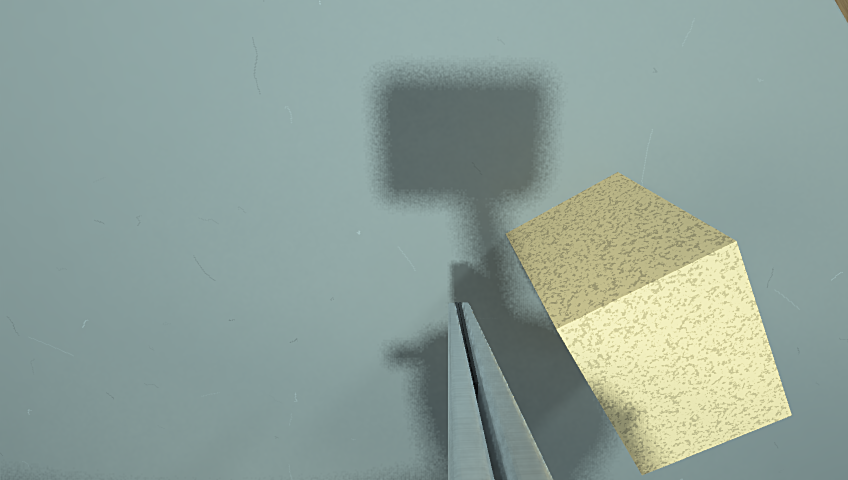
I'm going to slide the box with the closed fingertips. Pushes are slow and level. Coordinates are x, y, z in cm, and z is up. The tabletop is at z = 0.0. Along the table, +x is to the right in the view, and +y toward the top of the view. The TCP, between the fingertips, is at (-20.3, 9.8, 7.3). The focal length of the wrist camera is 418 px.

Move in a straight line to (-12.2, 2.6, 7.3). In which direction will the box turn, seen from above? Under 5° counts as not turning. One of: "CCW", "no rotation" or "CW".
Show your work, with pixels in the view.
The push goes from (457, 312) to (635, 443).
In the view, it goes mostly right.
The center of mass is at (628, 312). Projected to the push's height, it's at (667, 357).
The push's line passes below the center of mass.
Pushing right, below the center of mass, turns it counterclockwise.
Answer: CCW

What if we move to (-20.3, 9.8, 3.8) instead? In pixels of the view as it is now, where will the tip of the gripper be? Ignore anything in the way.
(448, 266)

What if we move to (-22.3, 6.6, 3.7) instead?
(404, 326)
